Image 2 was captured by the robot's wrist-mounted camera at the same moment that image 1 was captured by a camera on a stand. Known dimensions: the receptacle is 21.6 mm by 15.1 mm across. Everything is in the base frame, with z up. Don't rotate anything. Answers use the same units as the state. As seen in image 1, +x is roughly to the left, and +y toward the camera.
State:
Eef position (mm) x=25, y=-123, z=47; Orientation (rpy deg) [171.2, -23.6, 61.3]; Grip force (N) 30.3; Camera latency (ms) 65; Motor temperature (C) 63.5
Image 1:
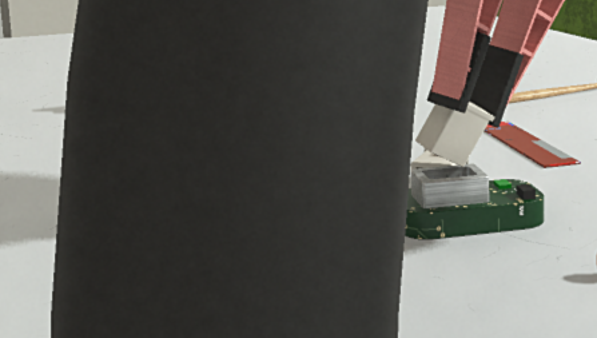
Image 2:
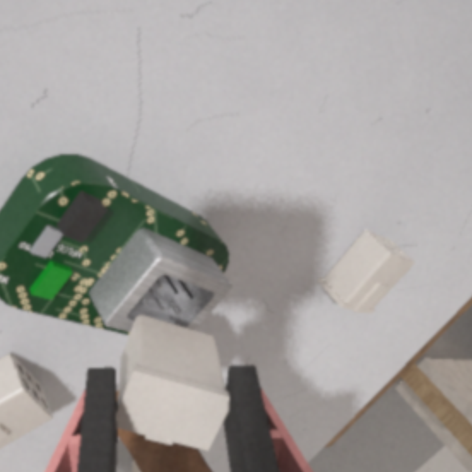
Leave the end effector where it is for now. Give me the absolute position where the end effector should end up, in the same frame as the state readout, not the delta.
x=25, y=-123, z=47
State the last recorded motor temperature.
63.5 C
